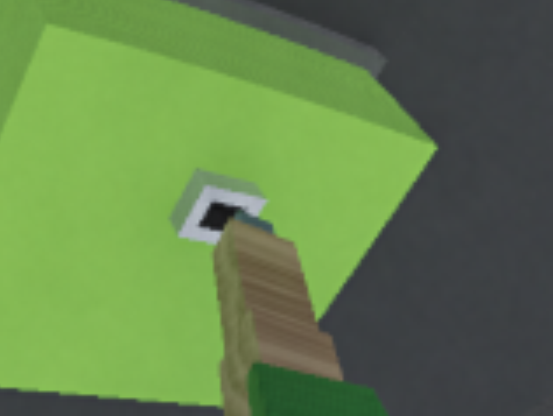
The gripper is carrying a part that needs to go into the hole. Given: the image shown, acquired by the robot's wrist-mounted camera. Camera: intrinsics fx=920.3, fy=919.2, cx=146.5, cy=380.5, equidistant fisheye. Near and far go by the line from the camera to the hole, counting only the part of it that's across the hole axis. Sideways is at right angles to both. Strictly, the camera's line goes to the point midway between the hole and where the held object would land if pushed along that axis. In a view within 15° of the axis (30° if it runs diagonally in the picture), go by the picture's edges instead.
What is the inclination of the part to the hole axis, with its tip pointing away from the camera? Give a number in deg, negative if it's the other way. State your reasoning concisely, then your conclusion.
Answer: If it were straight, the part would be seen about 45° from end-on
It's seen about 30° from end-on
Its tail end leans 45 - 30 = 15° toward the camera, so its tip points away from the camera
Answer: 15

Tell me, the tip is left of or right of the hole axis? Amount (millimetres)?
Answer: 3.1 mm right

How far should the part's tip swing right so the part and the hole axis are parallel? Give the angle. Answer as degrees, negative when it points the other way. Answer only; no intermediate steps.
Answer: -10

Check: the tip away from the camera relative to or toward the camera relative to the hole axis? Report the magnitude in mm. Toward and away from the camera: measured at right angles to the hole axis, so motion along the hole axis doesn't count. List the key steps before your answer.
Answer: Tip at (248, 226), hole at (222, 217)
Gap along the axis ≈ 6.9 mm
Pushed straight in, it lands at (234, 202)
Its miss has a component of 7.3 px toward the camera
Scale that way ≈ 4.22 px/mm
Offset = 7.3 / 4.22 = 1.7 mm
Answer: 1.7 mm toward

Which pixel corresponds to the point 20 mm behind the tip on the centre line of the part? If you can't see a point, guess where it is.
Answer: (262, 294)

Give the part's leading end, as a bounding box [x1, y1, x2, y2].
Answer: [225, 209, 272, 244]

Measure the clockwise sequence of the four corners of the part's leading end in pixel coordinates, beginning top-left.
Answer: (237, 209), (272, 222), (259, 244), (225, 231)

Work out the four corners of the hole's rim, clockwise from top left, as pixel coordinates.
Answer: (212, 201), (246, 209), (232, 233), (198, 226)

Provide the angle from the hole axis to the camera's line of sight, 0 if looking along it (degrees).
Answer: 44

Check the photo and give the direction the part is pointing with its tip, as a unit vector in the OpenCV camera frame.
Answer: [-0.01, -0.63, 0.77]

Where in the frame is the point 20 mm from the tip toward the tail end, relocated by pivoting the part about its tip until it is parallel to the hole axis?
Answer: (297, 307)
